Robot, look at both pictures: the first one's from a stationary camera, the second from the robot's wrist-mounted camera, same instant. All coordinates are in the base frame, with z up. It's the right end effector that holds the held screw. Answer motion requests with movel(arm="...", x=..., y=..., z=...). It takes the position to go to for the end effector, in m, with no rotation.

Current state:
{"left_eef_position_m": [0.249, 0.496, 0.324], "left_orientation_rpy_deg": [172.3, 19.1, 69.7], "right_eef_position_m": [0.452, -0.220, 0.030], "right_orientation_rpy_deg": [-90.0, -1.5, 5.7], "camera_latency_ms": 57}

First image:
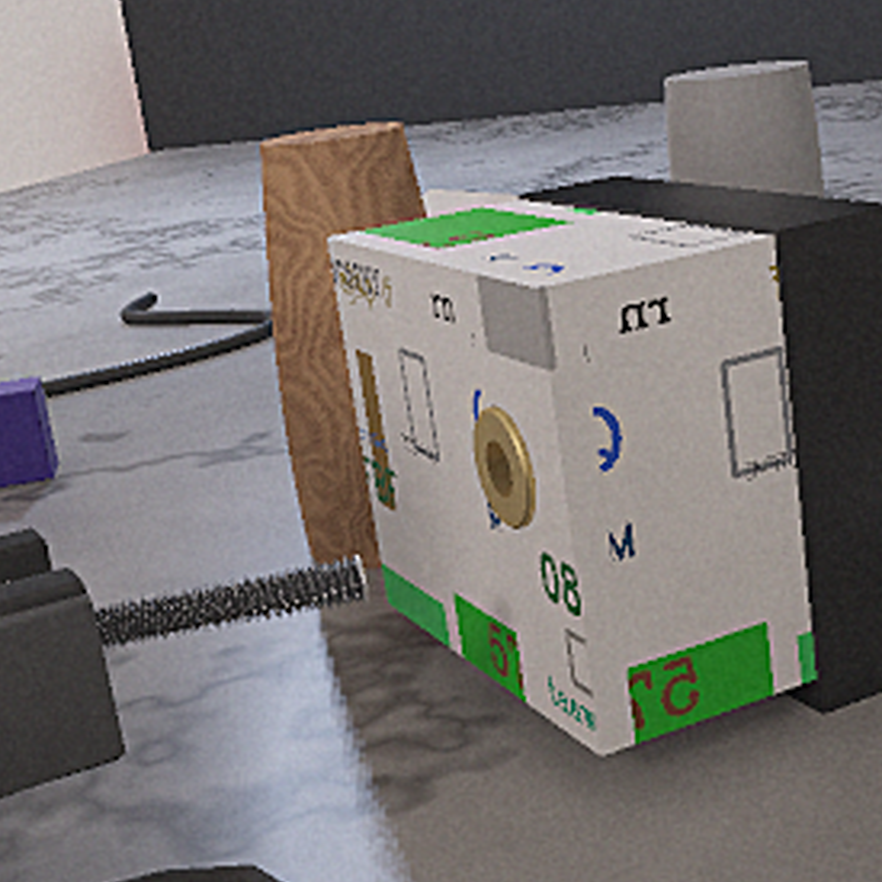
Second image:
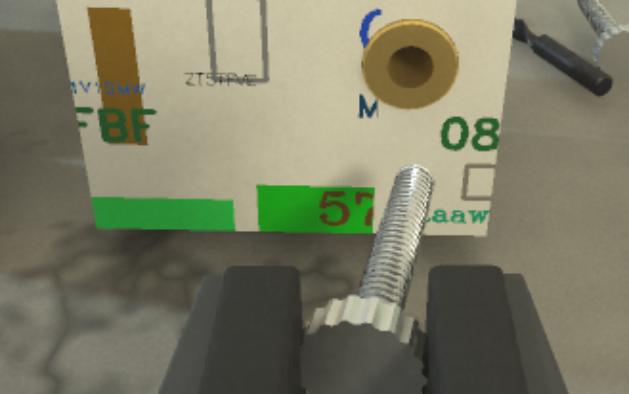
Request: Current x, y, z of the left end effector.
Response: [0.249, 0.496, 0.324]
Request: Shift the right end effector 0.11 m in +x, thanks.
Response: movel(arm="right", x=0.562, y=-0.220, z=0.030)
